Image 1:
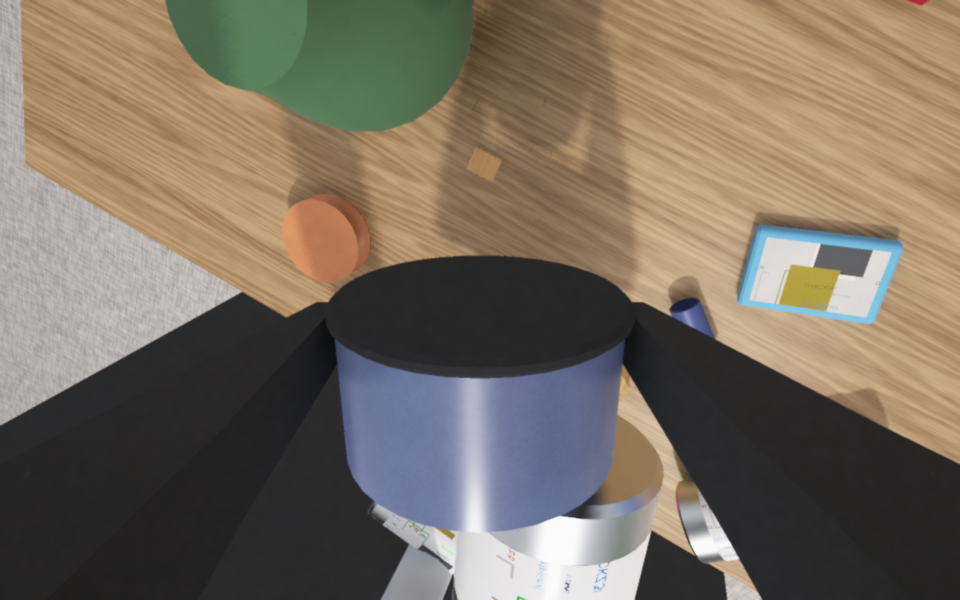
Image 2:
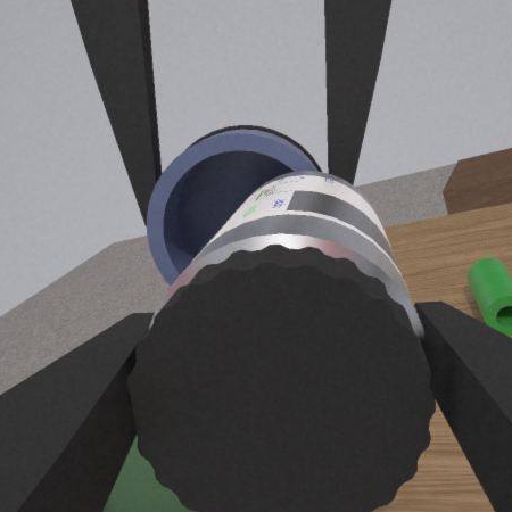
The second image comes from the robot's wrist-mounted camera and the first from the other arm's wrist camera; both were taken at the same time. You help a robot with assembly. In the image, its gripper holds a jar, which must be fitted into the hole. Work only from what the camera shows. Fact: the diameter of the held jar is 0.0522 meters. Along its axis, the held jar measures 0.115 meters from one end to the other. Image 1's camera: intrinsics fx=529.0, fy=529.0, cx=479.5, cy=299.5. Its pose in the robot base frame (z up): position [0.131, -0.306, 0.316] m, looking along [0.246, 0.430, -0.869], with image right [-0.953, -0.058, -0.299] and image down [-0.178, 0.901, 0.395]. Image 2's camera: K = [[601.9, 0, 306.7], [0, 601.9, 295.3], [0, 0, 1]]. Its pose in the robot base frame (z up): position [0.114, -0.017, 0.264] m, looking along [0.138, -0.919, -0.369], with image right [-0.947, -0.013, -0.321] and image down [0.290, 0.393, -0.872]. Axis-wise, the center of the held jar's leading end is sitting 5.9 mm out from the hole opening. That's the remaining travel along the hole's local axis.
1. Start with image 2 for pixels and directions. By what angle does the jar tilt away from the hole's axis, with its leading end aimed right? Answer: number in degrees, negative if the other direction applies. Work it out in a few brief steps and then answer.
Leading end at [307, 247]
50 mm back along its center line: [300, 291]
If it were straight, that would be at [315, 290]
The difference has a component of 15.6 px left
At about 3.8 px/mm, that's 15.6 / 3.8 = 4.1 mm
Its tail end leans asin(4.1 / 50) = 5° that way, so its leading end points right
Answer: 5
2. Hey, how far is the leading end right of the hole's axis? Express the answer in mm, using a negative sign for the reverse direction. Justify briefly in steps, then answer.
Leading end at [307, 247], hole at [242, 231]
Gap along the axis ≈ 5.9 mm
Pushed straight in, it lands at [306, 243]
Its miss has a component of 64.4 px right
Scale that way ≈ 2.87 px/mm
Offset = 64.4 / 2.87 = 22.4 mm
Answer: 22.4
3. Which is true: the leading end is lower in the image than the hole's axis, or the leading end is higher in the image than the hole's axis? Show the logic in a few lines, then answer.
Leading end at [307, 247], hole at [242, 231]
Gap along the axis ≈ 5.9 mm
Pushed straight in, it lands at [306, 243]
Its miss has a component of 13.0 px down in the image
Scale that way ≈ 2.81 px/mm
Offset = 13.0 / 2.81 = 4.6 mm
Answer: lower
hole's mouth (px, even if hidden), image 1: [480, 434]
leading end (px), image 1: [563, 441]
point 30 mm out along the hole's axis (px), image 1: [480, 528]
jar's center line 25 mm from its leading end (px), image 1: [551, 516]
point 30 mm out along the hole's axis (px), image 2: [236, 251]
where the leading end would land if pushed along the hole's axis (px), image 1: [565, 422]
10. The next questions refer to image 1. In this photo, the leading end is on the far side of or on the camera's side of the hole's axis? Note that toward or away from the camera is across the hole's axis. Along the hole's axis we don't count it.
far side
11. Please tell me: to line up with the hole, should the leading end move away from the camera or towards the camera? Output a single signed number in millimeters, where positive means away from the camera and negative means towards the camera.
-7.3
